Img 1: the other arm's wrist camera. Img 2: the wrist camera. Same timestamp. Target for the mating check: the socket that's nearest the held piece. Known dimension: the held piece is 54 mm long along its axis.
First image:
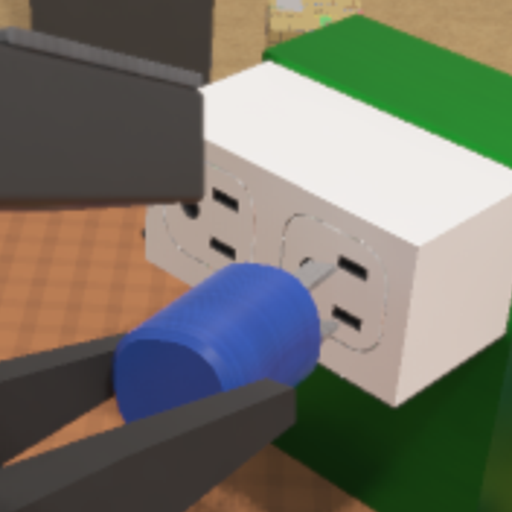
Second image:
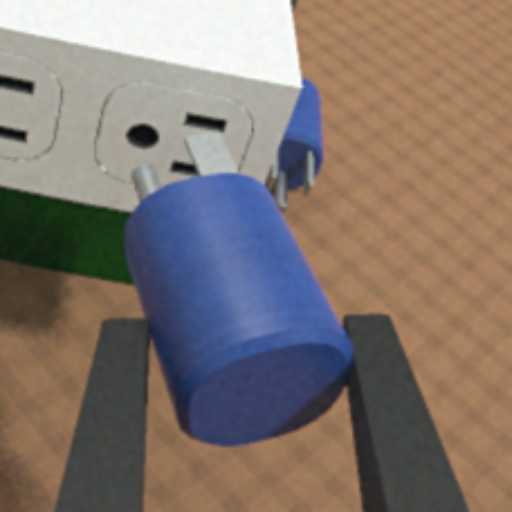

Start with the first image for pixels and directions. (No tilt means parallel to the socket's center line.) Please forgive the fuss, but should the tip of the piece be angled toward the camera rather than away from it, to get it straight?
Yes
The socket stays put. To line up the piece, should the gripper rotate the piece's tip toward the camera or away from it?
Rotate the tip 16° toward the camera.
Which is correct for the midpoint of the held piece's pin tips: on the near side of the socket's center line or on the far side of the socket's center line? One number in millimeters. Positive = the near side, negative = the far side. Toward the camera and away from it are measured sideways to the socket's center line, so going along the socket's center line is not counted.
1.9
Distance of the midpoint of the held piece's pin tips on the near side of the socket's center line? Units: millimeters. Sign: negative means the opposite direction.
1.9
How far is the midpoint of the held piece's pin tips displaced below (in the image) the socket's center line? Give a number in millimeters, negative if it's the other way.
-1.5
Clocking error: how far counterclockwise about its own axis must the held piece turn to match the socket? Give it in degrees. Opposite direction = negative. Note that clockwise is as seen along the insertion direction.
-13
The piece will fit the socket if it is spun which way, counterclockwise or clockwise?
clockwise
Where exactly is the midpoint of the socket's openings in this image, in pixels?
(331, 283)
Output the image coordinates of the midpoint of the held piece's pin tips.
(302, 291)
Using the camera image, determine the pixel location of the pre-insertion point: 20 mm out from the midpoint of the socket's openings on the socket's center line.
(267, 319)
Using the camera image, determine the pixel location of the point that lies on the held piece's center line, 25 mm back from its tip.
(246, 336)
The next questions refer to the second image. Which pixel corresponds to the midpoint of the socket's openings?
(172, 142)
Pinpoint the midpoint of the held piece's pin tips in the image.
(174, 167)
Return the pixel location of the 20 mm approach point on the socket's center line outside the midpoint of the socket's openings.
(168, 215)
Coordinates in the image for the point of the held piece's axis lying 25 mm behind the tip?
(211, 259)
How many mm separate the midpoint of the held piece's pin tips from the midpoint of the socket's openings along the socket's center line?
9.9 mm
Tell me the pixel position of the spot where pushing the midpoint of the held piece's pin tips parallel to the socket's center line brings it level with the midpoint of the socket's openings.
(176, 133)
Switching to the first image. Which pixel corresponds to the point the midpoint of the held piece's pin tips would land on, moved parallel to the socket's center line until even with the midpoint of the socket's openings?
(333, 274)
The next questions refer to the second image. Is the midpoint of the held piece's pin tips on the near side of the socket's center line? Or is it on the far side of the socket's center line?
near side
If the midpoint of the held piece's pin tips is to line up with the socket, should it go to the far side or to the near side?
far side
